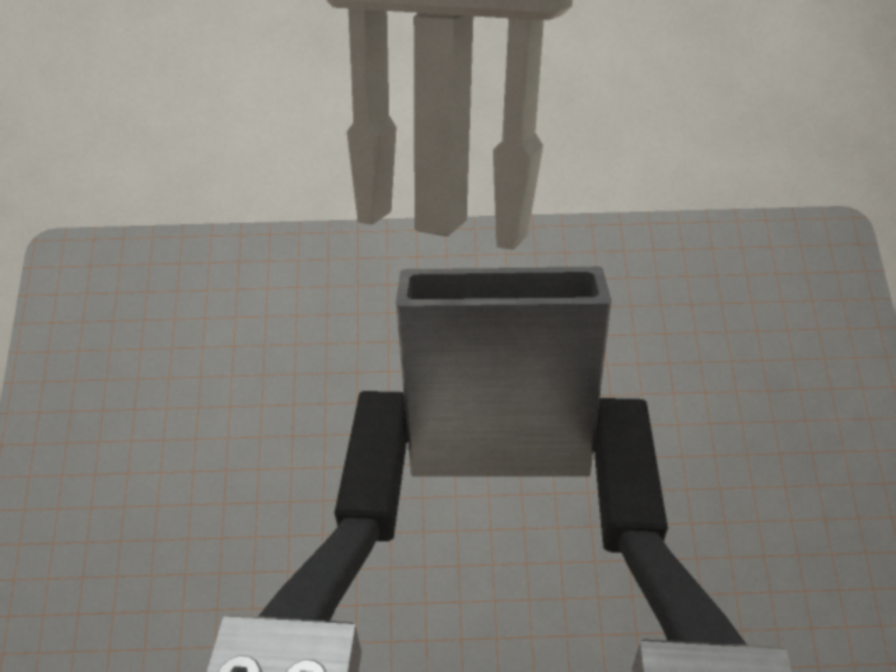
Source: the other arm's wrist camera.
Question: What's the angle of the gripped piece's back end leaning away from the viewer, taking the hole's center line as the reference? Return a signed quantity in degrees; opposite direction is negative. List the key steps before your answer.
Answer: If it were straight, the gripped piece would be seen about 62° from end-on
It's seen about 69° from end-on
Its back end leans 69 - 62 = 7° away from the viewer, so its leading end points toward the viewer
=> 7

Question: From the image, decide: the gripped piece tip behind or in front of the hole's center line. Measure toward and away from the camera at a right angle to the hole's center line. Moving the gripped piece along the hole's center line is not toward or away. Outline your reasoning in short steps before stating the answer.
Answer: Leading end at (441, 228), hole at (501, 285)
Gap along the axis ≈ 7.9 mm
Pushed straight in, it lands at (443, 275)
Its miss has a component of 10.8 px away from the viewer
Scale that way ≈ 3.67 px/mm
Offset = 10.8 / 3.67 = 2.9 mm
=> behind

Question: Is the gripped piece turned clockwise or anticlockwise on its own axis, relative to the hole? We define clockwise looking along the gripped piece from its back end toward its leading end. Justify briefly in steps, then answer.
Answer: Across its leading end, its midline runs from (366, 215) to (521, 242)
Matched to the hole, that would run from (356, 226) to (525, 230)
So it's rolled about 22° clockwise
=> clockwise

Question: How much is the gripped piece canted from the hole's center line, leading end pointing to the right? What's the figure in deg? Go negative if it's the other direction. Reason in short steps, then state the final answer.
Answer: Leading end at (441, 228)
20 mm back along its center line: (443, 80)
If it were straight, that would be at (435, 85)
The difference has a component of 7.3 px to the right
At about 7.91 px/mm, that's 7.3 / 7.91 = 0.9 mm
Its back end leans asin(0.9 / 20) = 3° that way, so its leading end points to the left
=> -3
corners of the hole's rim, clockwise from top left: (409, 274), (593, 271), (600, 297), (406, 299)
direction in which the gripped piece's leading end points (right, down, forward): [-0.01, 0.87, 0.49]
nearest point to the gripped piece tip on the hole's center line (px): (502, 237)
